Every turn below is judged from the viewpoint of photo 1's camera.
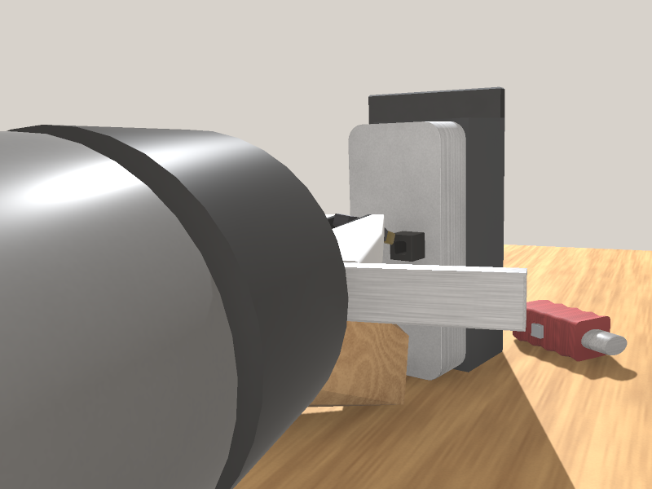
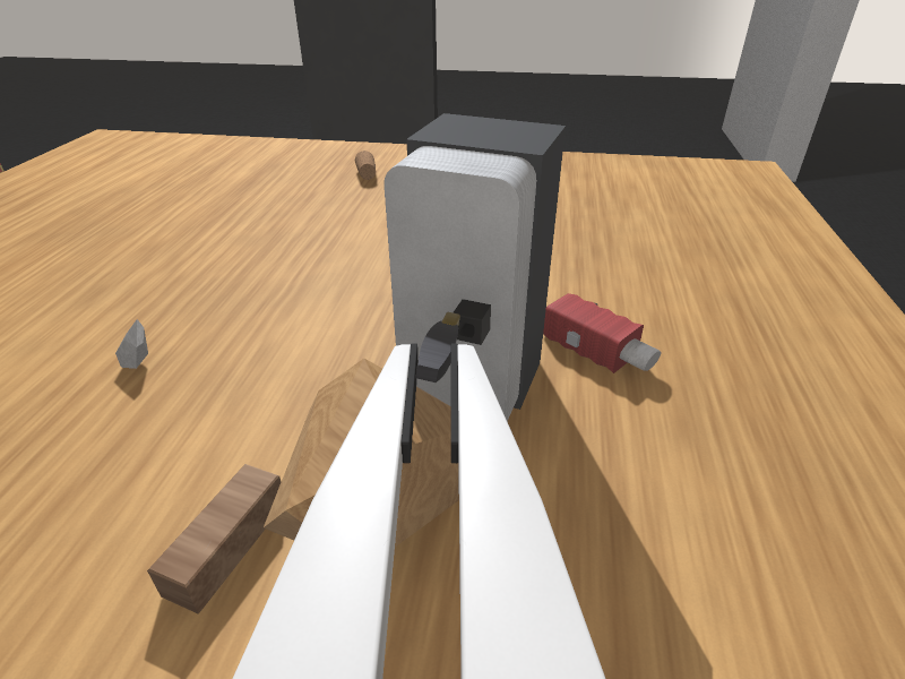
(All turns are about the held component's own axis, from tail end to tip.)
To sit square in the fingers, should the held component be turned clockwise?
No
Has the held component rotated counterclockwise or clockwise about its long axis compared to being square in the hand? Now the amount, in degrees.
Clockwise, 11°
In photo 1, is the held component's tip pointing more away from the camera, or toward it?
Away
